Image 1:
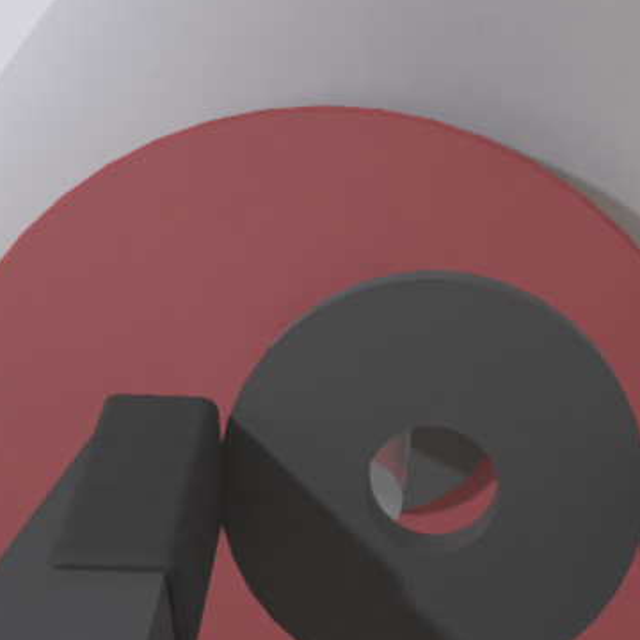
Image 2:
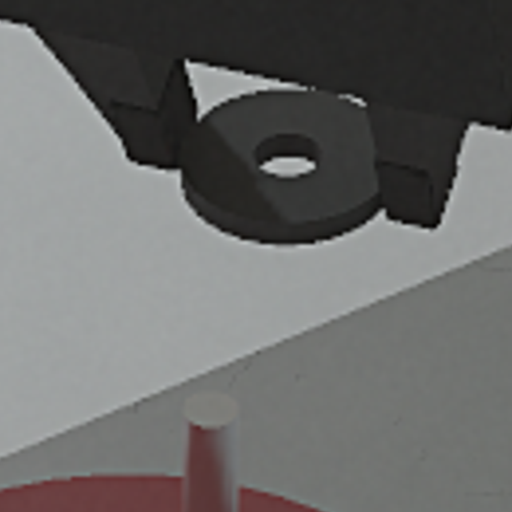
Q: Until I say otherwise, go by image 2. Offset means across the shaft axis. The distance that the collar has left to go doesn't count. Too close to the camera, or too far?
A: Too far.
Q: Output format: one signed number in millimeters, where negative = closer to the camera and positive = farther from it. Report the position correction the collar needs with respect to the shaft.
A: -9.9
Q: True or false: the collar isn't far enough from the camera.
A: False
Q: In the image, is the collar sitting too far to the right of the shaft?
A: Yes
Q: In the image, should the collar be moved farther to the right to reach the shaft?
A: No
